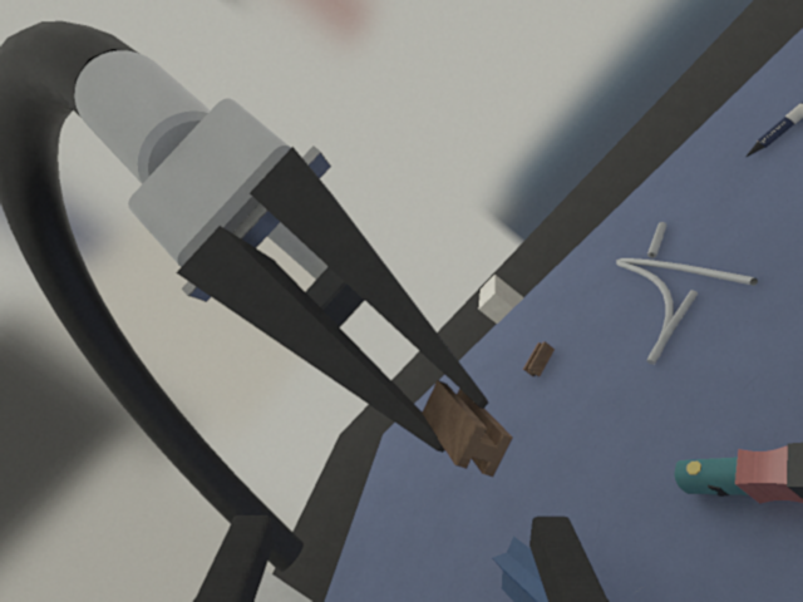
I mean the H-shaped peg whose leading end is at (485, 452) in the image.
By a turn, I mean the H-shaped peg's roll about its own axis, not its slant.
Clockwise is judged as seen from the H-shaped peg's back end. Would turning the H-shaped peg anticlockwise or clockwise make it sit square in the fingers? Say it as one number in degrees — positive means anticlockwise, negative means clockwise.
+18.3

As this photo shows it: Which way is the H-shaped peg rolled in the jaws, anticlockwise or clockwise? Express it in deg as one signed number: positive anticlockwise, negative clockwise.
+18.3

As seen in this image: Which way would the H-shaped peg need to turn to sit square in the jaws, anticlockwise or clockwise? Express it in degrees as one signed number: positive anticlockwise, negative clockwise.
-18.3

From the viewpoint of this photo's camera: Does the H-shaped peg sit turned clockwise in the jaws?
No
